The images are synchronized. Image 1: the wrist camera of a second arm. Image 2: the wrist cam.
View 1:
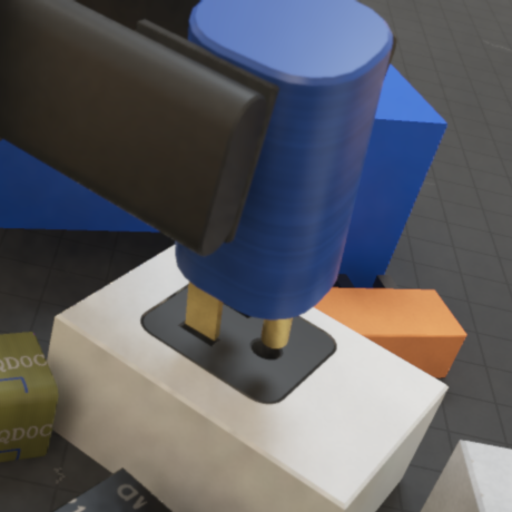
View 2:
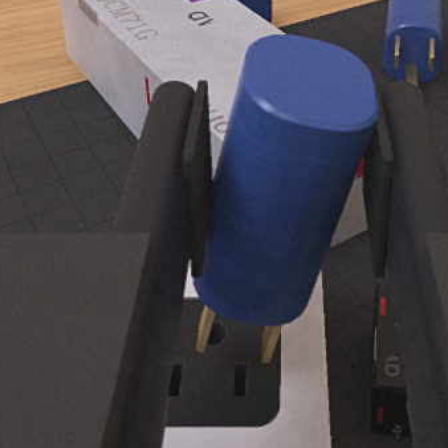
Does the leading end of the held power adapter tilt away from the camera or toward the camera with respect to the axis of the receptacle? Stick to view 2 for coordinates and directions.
Away
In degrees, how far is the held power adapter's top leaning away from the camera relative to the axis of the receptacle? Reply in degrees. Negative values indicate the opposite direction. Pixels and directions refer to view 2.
-3.4
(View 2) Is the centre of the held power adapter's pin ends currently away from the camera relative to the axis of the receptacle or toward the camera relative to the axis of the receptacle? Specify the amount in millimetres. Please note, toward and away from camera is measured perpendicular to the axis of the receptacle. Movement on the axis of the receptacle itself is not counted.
Away, 2.0 mm
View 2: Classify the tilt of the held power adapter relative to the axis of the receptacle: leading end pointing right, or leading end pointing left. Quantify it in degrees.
Left, 13.7°
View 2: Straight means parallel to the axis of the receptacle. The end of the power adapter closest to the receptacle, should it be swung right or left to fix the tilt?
It should be swung right.
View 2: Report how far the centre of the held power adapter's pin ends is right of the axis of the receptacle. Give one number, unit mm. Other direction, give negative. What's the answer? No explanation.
5.3
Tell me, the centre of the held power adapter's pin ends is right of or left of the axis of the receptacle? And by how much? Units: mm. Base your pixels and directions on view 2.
Right, 5.3 mm
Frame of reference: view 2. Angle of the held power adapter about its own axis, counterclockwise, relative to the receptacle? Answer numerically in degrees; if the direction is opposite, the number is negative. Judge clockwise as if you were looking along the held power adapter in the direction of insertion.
0.0
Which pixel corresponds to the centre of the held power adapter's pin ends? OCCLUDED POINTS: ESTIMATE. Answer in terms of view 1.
(246, 323)
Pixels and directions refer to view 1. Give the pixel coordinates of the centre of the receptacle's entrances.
(240, 332)
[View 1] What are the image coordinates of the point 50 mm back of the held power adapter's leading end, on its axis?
(281, 87)
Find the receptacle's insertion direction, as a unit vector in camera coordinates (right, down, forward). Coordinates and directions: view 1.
[-0.20, 0.78, 0.59]
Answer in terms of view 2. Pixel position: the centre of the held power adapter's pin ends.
(235, 322)
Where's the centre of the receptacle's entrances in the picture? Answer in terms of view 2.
(210, 356)
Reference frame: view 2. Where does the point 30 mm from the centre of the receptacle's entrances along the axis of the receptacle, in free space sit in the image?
(202, 242)
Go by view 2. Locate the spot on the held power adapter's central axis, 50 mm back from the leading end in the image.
(296, 125)
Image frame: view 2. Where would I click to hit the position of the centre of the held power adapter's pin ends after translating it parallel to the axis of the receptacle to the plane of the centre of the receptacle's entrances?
(236, 345)
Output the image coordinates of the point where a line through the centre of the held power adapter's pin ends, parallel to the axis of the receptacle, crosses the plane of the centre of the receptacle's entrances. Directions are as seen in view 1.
(237, 351)
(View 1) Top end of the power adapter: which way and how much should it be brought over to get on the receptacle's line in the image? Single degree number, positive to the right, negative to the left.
6.7°
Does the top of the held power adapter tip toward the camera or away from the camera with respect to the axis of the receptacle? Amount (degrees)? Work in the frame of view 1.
Toward, 12.5°
